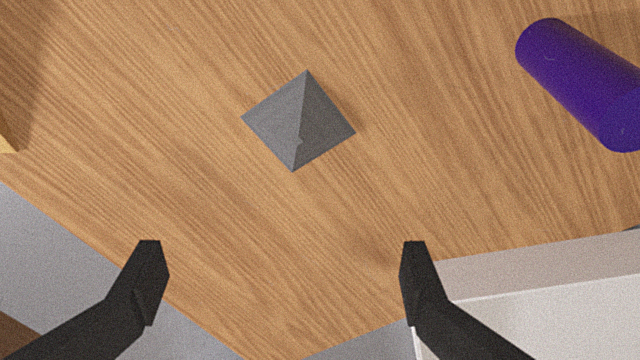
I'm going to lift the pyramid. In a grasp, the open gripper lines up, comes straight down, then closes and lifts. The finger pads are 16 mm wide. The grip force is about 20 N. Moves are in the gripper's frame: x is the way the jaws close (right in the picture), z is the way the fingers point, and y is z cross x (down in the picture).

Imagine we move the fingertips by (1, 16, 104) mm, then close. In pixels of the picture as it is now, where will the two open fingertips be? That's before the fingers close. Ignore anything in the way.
(228, 136) and (367, 137)

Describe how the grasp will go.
It slips out of the fingers as they lift.
